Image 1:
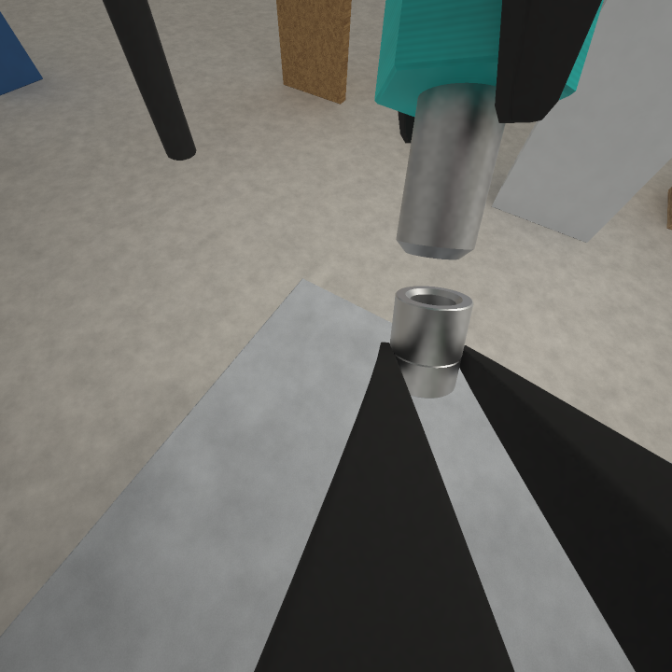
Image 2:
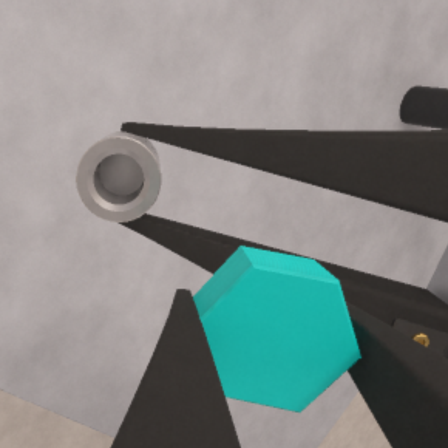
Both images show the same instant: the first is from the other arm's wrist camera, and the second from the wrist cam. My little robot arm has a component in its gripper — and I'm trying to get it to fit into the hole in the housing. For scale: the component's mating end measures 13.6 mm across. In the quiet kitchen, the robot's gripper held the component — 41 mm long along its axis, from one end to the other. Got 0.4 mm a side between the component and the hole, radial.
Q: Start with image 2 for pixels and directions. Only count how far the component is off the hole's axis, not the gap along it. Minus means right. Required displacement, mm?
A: 33.4 mm

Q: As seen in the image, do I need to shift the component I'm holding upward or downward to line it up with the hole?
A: upward

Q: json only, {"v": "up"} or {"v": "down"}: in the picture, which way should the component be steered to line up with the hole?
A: {"v": "up"}

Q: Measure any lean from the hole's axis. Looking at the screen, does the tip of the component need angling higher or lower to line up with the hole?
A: Higher

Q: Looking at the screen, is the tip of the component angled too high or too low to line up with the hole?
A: Too low

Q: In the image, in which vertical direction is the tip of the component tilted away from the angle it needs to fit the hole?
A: Down

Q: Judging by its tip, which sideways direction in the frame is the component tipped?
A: Right

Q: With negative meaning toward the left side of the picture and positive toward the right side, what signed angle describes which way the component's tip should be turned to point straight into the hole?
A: -2°

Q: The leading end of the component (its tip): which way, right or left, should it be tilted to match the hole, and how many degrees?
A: Left, 2°
